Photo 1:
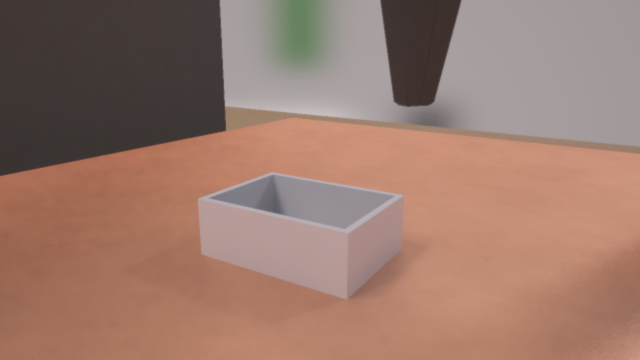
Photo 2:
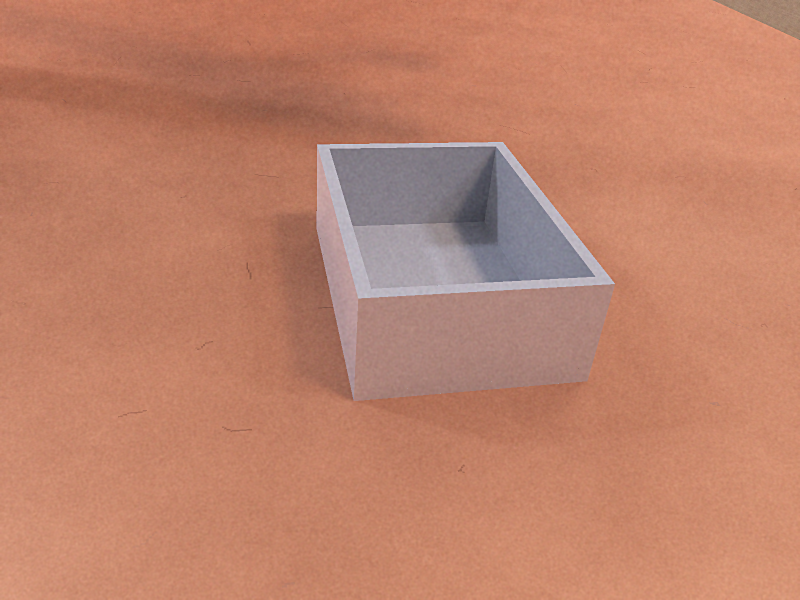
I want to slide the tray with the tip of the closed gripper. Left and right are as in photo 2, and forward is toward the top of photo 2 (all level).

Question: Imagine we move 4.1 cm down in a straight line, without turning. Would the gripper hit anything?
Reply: No.
